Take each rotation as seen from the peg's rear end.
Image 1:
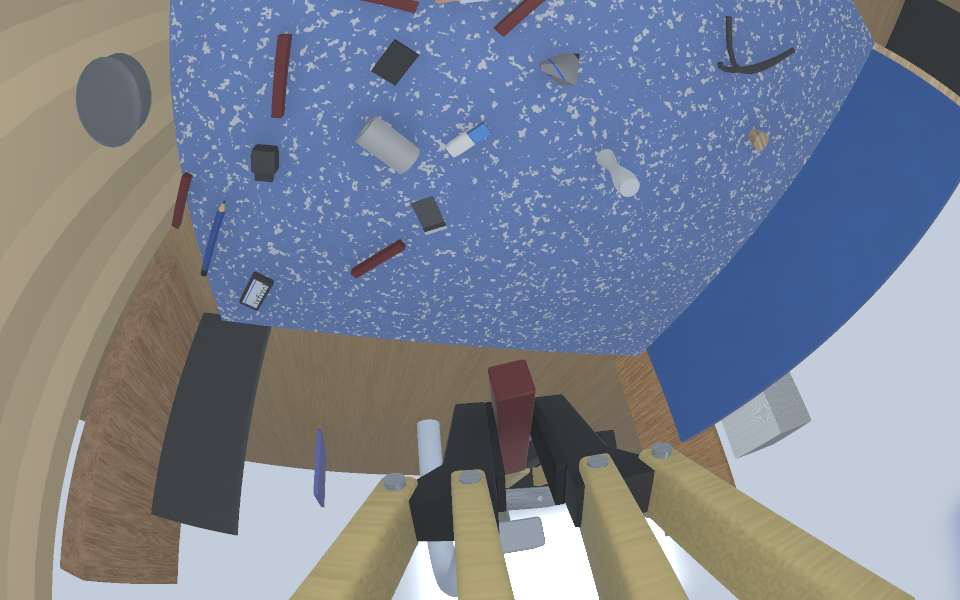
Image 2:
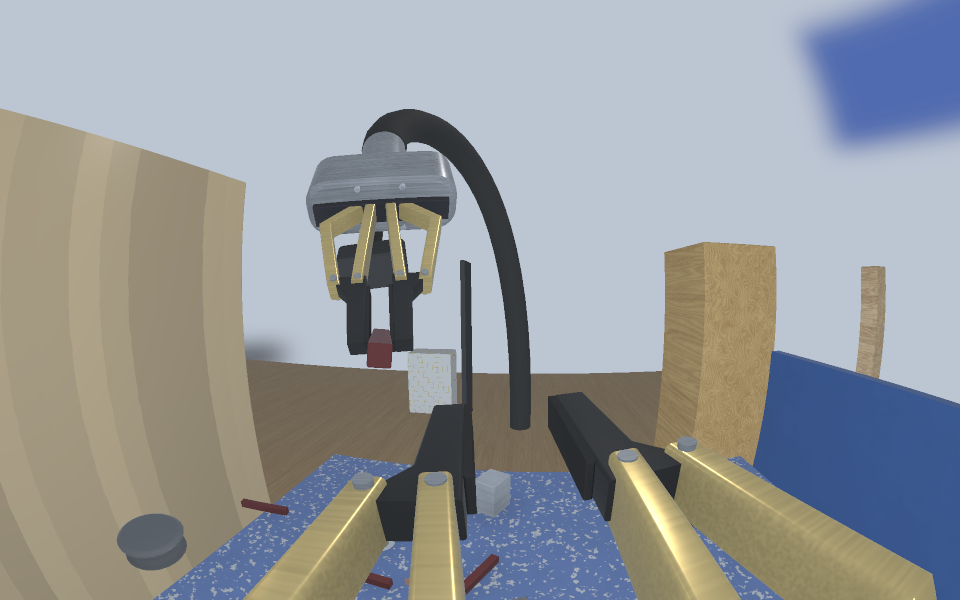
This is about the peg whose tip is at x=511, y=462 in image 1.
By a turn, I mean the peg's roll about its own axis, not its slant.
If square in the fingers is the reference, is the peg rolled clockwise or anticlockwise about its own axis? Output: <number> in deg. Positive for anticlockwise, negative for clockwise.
+8
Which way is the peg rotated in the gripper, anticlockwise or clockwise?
Anticlockwise
